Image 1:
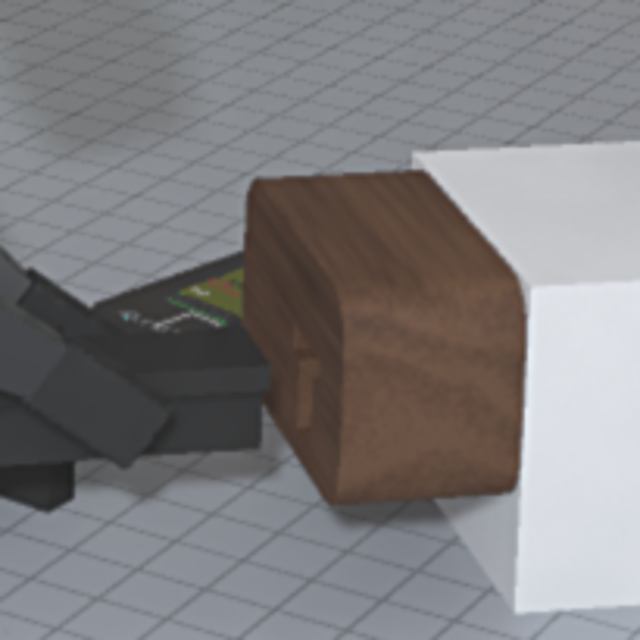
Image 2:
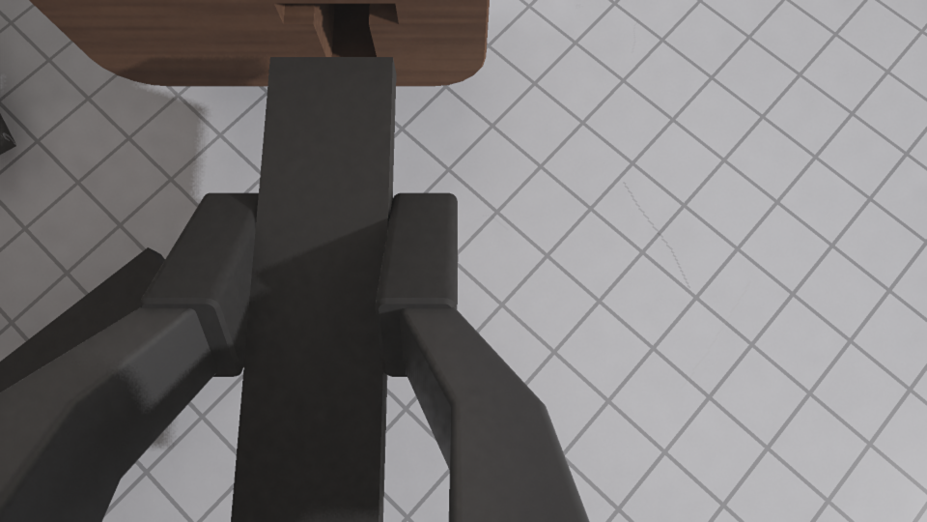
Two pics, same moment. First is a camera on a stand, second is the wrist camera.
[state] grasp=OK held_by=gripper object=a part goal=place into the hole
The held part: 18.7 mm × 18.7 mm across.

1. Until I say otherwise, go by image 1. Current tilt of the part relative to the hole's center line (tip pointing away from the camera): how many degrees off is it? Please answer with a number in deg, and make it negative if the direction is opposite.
0
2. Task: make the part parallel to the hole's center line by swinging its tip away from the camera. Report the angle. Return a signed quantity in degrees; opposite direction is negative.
0
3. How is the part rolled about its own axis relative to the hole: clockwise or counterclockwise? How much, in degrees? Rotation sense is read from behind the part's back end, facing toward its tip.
0°
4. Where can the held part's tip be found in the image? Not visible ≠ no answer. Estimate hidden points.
(256, 392)
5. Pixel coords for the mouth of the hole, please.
(305, 390)
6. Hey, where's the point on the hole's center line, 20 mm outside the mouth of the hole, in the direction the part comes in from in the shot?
(200, 396)
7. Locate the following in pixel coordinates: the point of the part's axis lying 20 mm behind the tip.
(151, 399)
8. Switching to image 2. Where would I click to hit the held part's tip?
(343, 88)
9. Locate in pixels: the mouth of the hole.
(345, 39)
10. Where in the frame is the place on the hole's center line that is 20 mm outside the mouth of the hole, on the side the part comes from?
(340, 148)
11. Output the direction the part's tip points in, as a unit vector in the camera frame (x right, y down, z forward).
[0.00, -0.97, 0.24]
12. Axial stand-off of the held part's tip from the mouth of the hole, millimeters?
9.3 mm
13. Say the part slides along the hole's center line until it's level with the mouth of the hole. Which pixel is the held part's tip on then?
(345, 39)
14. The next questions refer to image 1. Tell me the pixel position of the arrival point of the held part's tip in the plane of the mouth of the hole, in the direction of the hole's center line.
(305, 390)
